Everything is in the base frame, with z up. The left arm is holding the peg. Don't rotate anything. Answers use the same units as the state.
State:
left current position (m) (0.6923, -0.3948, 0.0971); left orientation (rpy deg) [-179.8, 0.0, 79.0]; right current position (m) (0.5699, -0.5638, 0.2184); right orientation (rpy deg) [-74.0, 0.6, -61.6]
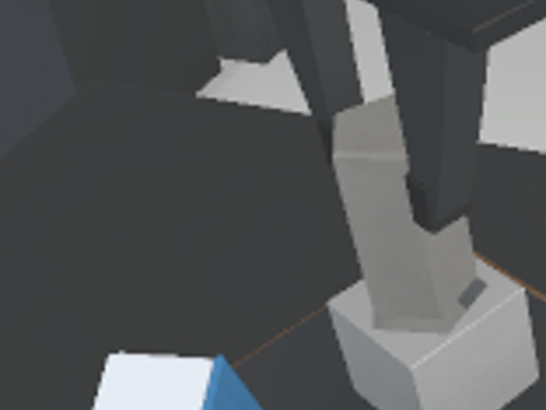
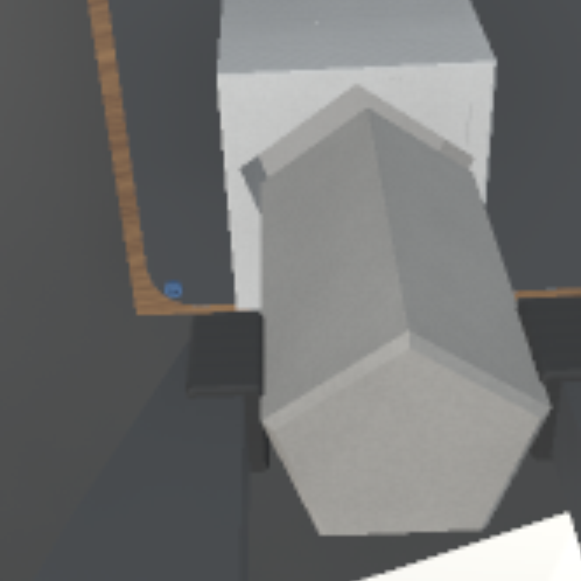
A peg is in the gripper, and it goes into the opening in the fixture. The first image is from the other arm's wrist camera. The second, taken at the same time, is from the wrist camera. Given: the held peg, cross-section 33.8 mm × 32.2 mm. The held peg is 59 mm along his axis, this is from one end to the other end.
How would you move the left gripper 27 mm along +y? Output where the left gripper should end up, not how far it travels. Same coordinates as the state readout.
(0.6923, -0.3678, 0.0971)
